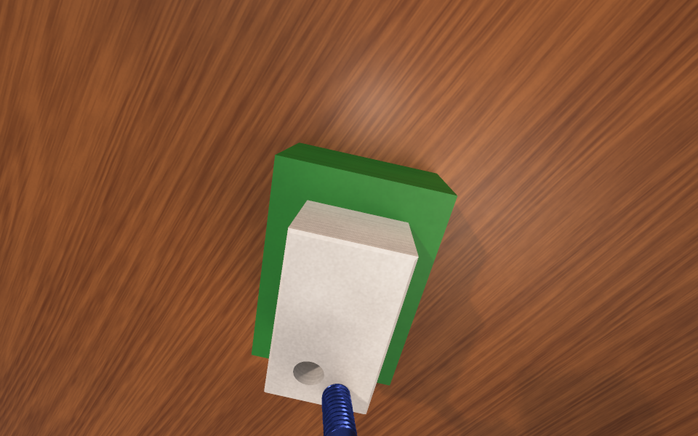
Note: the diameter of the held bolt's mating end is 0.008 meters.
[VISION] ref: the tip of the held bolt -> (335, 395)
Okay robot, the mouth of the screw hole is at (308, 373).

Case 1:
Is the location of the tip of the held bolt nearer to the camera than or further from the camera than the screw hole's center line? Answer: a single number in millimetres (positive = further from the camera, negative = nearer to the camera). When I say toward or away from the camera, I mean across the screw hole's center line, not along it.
4.8
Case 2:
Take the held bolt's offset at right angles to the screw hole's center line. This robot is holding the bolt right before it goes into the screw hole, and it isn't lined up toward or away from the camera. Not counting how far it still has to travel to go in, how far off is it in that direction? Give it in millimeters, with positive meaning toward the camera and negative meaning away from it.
-4.8 mm
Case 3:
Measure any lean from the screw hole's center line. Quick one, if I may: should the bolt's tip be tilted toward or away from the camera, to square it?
Toward
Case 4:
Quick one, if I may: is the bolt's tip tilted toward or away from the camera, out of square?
Away
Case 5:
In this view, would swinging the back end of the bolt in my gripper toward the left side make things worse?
No
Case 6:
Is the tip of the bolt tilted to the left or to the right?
The tip is tilted to the left.
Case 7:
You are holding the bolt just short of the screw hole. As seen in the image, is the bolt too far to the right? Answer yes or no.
Yes
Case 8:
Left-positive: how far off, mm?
-8.4 mm
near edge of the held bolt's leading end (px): (337, 383)
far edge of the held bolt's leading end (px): (334, 408)
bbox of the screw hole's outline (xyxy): [293, 361, 324, 385]
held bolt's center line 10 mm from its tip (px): (339, 426)
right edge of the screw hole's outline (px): (324, 376)
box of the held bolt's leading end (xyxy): [321, 383, 349, 408]
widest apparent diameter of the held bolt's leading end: 28 px
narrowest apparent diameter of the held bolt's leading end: 24 px
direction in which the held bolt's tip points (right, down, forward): [-0.13, -0.16, 0.98]
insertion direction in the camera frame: [0.08, -0.35, 0.93]
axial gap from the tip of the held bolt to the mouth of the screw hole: 1.2 mm
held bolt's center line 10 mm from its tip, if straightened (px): (331, 432)
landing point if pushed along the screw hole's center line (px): (336, 391)
